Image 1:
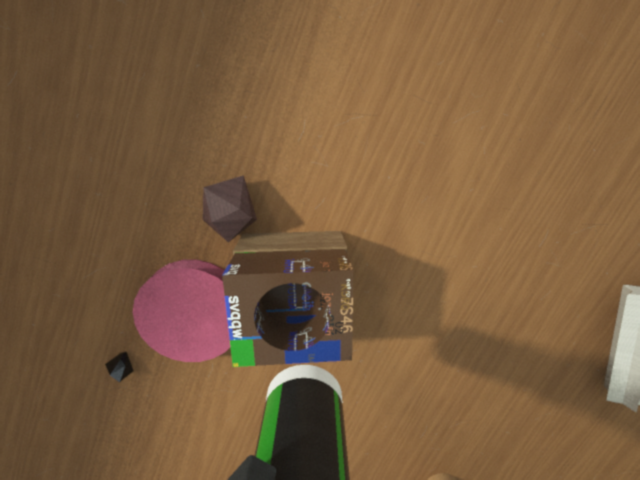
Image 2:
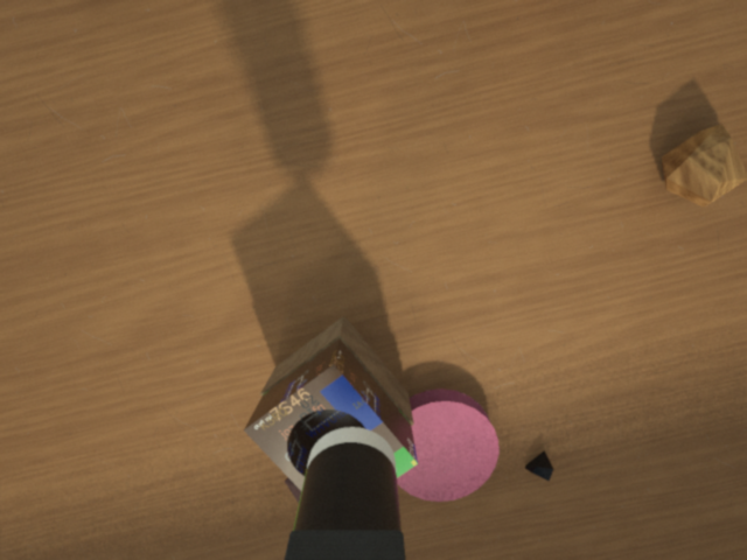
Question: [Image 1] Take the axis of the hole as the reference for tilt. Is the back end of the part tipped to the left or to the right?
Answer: left
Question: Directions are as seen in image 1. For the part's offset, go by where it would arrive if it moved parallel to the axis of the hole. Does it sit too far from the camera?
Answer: Yes.
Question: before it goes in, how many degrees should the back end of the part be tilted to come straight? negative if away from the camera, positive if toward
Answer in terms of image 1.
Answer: -2°
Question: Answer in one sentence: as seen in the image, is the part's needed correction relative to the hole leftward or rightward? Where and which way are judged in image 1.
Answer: Its needed correction is leftward.
